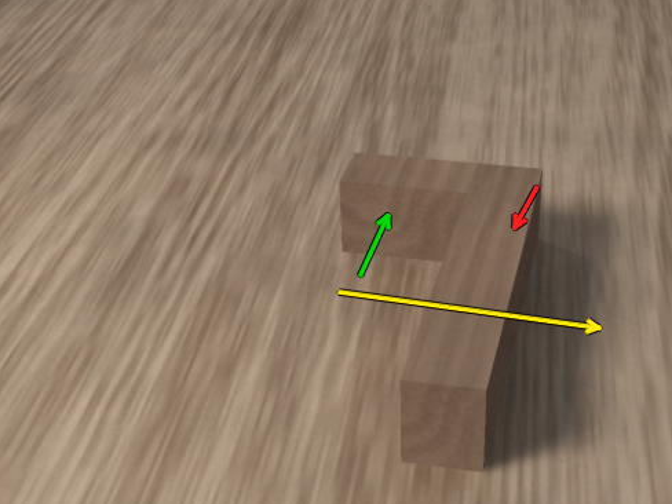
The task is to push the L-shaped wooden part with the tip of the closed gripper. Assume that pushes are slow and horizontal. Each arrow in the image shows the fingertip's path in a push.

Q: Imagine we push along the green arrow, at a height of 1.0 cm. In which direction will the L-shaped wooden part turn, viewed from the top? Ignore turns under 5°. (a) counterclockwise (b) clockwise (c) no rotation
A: b
